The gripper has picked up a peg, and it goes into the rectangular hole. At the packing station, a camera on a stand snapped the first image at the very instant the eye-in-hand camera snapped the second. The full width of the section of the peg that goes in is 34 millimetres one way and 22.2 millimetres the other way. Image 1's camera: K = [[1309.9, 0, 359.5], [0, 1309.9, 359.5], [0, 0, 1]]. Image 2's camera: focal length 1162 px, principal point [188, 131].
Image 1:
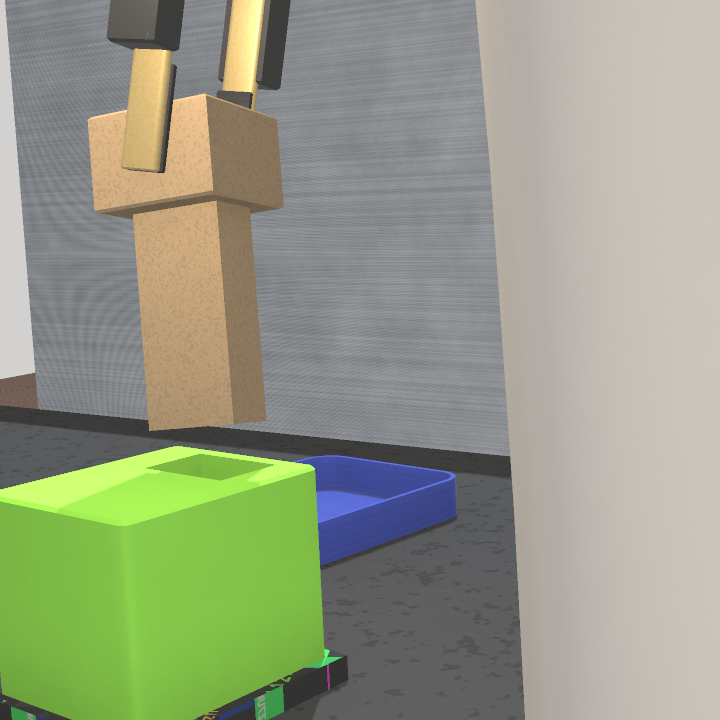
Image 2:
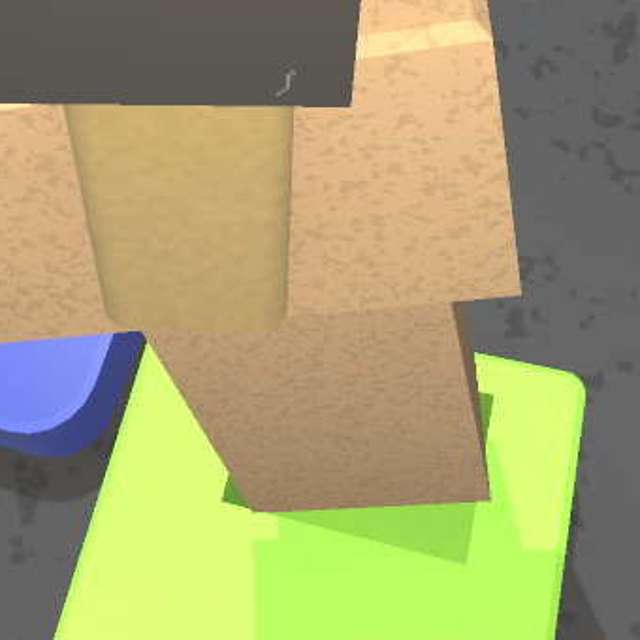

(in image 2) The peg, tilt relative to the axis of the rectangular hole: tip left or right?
Right
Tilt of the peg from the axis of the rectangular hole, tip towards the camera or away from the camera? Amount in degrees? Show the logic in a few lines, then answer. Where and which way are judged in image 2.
If it were straight, the peg would be seen about 16° from end-on
It's seen about 26° from end-on
Its tail end leans 26 - 16 = 10° away from the camera, so its tip points towards the camera
Answer: Towards, 10°
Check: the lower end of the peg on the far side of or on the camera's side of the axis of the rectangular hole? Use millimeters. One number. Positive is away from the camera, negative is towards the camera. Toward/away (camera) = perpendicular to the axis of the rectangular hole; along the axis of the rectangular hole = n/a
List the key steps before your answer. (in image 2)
Image 2: tip at [365, 434], rectangular hole at [358, 447]
Image 1: tip at [208, 426], rectangular hole at [209, 466]
Let g be the gap along the axis, d the offset away from image 2's camera, and s the offset to the right in image 2
s ≈ 1.5 mm
In image 2 it looks 1.8 mm out along the axis: 0.27 g + 0.96 d - 0.01 s = 1.8
In image 1 it looks 14.0 mm out along the axis: 0.98 g + 0.19 d - 0.09 s = 14.0
Solving: g = 14.9 mm, d = -2.3 mm
Answer: -2.3
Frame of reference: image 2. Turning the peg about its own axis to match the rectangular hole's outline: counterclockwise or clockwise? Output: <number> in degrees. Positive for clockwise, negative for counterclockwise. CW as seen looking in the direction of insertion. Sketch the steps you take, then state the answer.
Across its tip, its midline runs from [254, 441] to [482, 426]
Matched to the rectangular hole, that would run from [258, 414] to [481, 455]
So it's rolled about 15° counterclockwise
Answer: 15
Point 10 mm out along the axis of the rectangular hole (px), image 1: [208, 438]
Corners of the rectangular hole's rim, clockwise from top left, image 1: [143, 468], [200, 453], [276, 464], [220, 480]
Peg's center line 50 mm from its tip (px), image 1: [197, 282]
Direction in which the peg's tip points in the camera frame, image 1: [0.08, 1.00, -0.04]
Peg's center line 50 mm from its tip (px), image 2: [298, 253]
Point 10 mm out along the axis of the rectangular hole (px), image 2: [355, 429]
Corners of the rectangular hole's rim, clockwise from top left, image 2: [262, 344], [494, 394], [466, 565], [221, 501]
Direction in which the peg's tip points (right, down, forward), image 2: [0.27, 0.62, 0.74]
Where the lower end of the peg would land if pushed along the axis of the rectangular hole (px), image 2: [369, 461]
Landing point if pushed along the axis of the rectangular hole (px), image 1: [210, 468]
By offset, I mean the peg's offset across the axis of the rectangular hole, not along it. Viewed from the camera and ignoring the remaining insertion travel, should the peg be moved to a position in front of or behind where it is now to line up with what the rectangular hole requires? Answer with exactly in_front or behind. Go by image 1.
behind
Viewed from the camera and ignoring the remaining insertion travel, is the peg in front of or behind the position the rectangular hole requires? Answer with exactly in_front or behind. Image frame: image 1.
in_front
